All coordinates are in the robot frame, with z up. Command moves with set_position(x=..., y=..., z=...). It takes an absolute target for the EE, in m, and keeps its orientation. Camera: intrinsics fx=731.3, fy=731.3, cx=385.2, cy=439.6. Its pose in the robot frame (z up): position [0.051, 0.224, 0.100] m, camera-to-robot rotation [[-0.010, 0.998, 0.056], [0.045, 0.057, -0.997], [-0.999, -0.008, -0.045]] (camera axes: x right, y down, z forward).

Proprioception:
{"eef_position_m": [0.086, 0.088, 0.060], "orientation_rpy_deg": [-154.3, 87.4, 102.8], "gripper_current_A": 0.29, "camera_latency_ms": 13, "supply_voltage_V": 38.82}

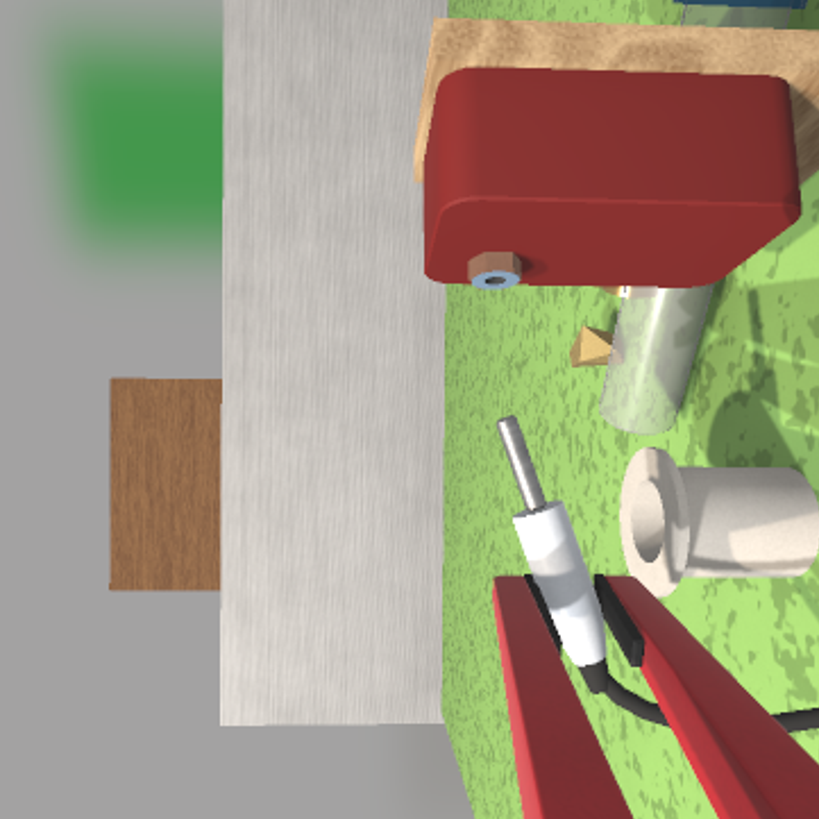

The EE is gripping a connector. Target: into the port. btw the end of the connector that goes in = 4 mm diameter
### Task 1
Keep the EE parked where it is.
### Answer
set_position(x=0.086, y=0.088, z=0.060)
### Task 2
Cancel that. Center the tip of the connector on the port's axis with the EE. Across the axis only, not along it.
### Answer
set_position(x=0.087, y=0.083, z=0.060)
